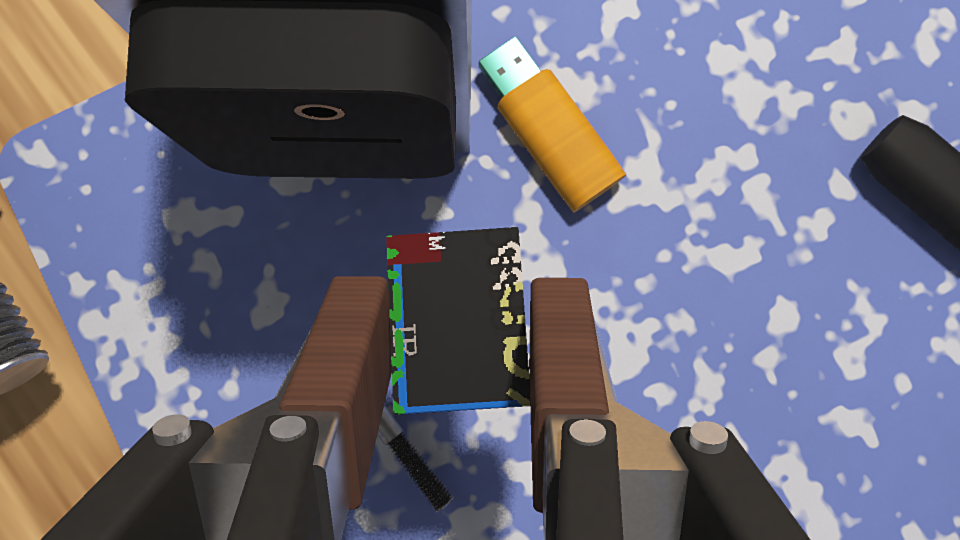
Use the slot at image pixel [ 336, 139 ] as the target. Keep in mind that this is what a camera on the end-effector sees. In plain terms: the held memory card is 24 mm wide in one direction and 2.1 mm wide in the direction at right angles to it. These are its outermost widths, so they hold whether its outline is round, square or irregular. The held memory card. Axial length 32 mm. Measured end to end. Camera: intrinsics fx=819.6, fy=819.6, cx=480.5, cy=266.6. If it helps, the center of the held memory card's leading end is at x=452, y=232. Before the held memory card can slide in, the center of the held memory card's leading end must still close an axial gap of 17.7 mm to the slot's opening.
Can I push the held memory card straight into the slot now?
No. Tilt the held memory card's back end 4 degrees to the left and 5 degrees away from the viewer, pivoting on its leading end. Twist it 3 degrees clockwise, as seen from its back end. Shift the held memory card 22 mm to the left and 5 mm away from the viewer. Then push it straight in.

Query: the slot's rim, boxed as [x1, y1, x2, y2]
[269, 137, 402, 142]

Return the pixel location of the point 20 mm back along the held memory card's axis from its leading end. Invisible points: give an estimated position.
x=458, y=341

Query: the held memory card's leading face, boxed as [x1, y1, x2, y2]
[386, 226, 518, 238]

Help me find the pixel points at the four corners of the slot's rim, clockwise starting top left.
x=269, y=137, x=401, y=138, x=402, y=142, x=272, y=140

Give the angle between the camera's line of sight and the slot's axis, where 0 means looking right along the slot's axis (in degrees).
75

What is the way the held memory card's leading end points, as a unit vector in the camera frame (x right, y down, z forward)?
[-0.06, -0.98, 0.20]

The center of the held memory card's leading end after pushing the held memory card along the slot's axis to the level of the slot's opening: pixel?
x=454, y=137
